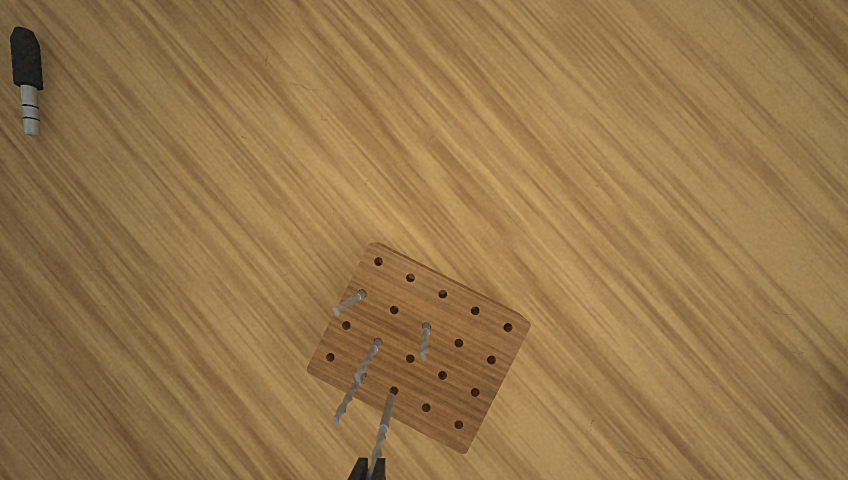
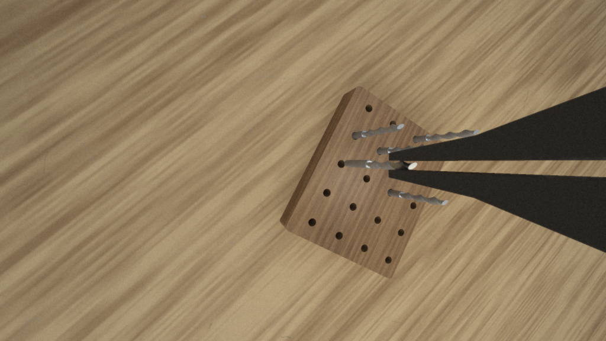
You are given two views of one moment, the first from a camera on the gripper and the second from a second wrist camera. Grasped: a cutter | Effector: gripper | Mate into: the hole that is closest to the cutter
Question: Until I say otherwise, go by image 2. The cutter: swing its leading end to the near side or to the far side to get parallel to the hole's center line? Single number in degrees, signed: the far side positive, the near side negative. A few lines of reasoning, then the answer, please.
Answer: If it were straight, the cutter would be seen about 25° from end-on
It's seen about 23° from end-on
Its tail end leans 25 - 23 = 2° to the near side, so its leading end points to the far side
So: -2

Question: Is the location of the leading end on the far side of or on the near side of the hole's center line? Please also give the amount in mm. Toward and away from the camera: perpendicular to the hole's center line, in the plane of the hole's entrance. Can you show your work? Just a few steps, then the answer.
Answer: Image 2: leading end at [347, 163], hole at [341, 163]
Image 1: leading end at [391, 396], hole at [394, 390]
Let g be the gap along the axis, d the offset away from image 2's camera, and s the offset downward in image 2
s ≈ -0.4 mm
In image 2 it looks 3.5 mm out along the axis: 0.4 g + 0.91 d = 3.5
In image 1 it looks 2.9 mm out along the axis: 0.44 g - 0.86 d - 0.25 s = 2.9
Solving: g = 7.5 mm, d = 0.6 mm
So: 0.6 mm to the far side

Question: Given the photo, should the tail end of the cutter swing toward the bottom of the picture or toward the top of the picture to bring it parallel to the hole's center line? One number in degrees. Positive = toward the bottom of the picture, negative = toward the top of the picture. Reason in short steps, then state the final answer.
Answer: Leading end at [347, 163]
50 mm back along its center line: [398, 165]
If it were straight, that would be at [402, 163]
The difference has a component of 1.7 px toward the bottom of the picture
At about 2.58 px/mm, that's 1.7 / 2.58 = 0.7 mm
Its tail end leans asin(0.7 / 50) = 1° that way, so its leading end points toward the top of the picture
So: -1
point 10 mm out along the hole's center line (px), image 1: [391, 400]
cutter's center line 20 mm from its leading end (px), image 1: [385, 420]
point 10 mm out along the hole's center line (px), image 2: [348, 164]
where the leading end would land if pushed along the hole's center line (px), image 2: [342, 163]
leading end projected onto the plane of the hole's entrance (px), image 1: [393, 389]

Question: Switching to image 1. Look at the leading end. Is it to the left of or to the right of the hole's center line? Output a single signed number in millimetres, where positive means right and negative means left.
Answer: -0.6

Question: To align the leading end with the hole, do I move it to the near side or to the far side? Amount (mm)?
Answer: 0.4 mm to the far side
